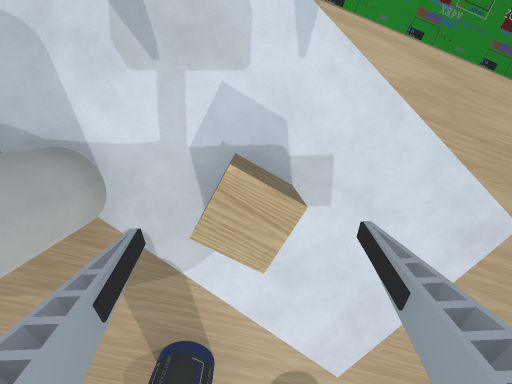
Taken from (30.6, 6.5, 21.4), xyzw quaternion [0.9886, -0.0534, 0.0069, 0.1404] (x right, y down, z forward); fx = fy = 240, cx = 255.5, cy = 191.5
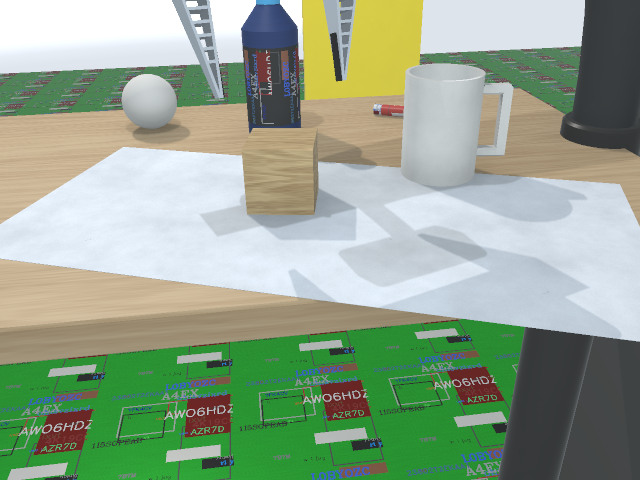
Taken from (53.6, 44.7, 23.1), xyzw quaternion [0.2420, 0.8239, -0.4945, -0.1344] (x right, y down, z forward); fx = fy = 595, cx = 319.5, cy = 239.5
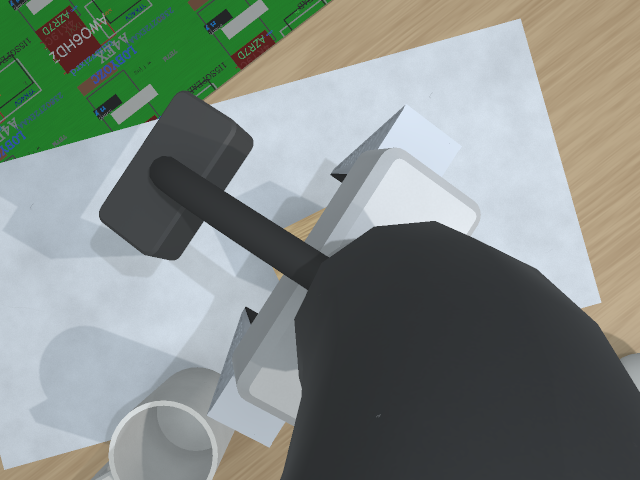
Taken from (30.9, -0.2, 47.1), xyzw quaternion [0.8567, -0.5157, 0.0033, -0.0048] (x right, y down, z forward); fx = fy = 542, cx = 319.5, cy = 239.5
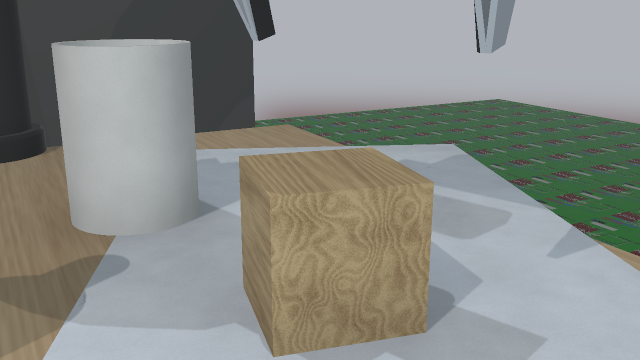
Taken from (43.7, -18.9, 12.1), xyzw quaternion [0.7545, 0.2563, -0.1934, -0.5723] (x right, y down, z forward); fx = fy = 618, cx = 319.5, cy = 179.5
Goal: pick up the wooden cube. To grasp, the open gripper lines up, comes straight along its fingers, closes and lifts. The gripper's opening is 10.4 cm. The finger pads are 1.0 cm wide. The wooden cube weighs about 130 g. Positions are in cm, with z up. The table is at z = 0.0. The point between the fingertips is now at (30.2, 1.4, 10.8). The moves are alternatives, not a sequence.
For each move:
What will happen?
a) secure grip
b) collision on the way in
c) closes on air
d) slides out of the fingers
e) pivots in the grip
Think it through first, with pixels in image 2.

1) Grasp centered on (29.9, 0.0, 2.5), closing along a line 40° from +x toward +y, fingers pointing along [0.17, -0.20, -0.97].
Open fingertips: (261, 198) and (301, 156)
Their height above the table: 2.5 cm
Way in: clear.
The fingers overlap it by 3.7 cm from their tips.
Width at the pads: 6.5 cm
Once gripped, the pads press on it about 10° from head-on.
Weight: about 130 g
Center of mass: (282, 170)
The pads can hold that.
Answer: a

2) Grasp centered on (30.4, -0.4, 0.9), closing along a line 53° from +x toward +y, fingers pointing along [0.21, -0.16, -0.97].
Open fingertips: (267, 216) and (284, 170)
Their height above the table: 0.9 cm
Way in: clear.
The fingers overlap it by 5.4 cm from their tips.
Width at the pads: 6.0 cm
Once gripped, the pads press on it head-on.
Weight: about 130 g
Center of mass: (282, 170)
The pads can hold that.
Answer: a

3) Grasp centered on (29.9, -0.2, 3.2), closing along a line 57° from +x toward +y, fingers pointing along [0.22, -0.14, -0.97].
Open fingertips: (276, 191) and (285, 148)
Their height above the table: 3.2 cm
Way in: clear.
The fingers overlap it by 3.0 cm from their tips.
Width at the pads: 6.0 cm
Once gripped, the pads press on it head-on.
Weight: about 130 g
Center of mass: (282, 170)
The pads can hold that.
Answer: a

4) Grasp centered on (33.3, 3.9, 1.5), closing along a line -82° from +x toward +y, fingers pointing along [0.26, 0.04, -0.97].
Open fingertips: (237, 192) and (309, 231)
Their height above the table: 1.5 cm
Way in: a finger hits the wooden cube at (247, 139).
Answer: b

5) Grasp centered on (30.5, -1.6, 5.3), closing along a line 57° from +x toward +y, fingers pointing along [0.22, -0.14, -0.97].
Open fingertips: (261, 165) and (272, 126)
Their height above the table: 5.3 cm
Way in: clear.
The fingers overlap it by 0.9 cm from their tips.
Width at the pads: 6.0 cm
Once gripped, the pads press on it head-on.
Weight: about 130 g
Center of mass: (282, 170)
The pads can hold that.
Answer: a

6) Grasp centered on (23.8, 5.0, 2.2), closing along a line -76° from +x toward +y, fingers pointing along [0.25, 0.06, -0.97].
Open fingertips: (327, 168) and (417, 198)
Their height above the table: 2.2 cm
Way in: clear.
Between the pads: nothing. They close 1.1 cm to the side of it.
Answer: c
